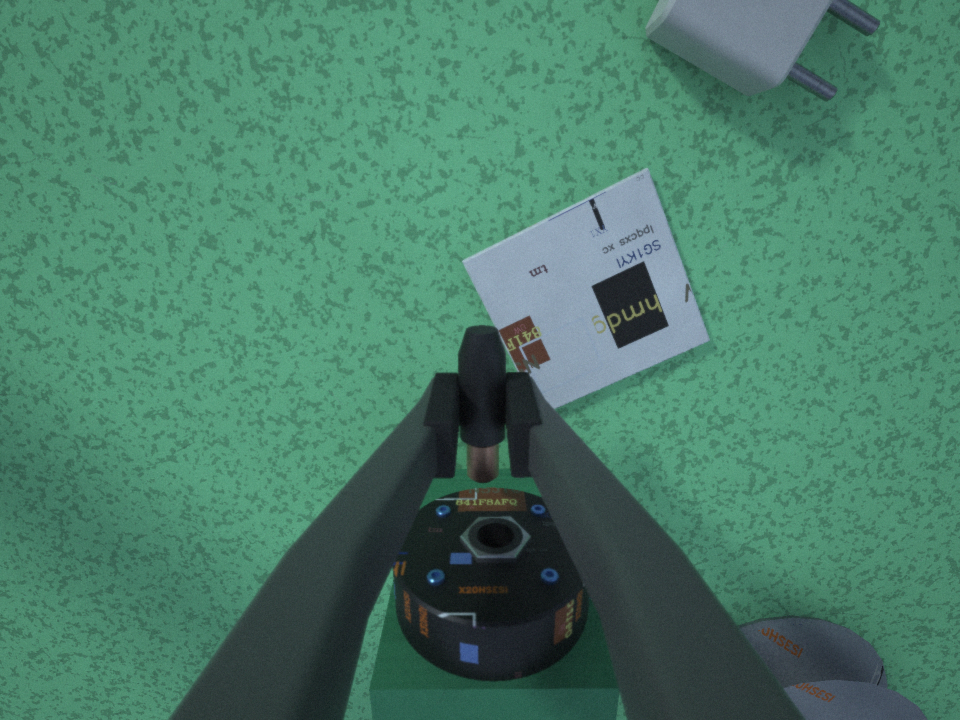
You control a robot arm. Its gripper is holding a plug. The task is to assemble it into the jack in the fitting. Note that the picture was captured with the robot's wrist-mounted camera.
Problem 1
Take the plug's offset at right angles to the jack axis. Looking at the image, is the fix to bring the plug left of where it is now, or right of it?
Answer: The fix is to bring it right.
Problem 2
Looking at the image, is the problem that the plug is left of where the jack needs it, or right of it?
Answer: It's left of it.
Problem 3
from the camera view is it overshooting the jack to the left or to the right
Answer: to the left
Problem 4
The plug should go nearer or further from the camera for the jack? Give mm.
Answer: Nearer, 16 mm.
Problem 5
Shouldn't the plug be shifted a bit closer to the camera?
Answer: Yes
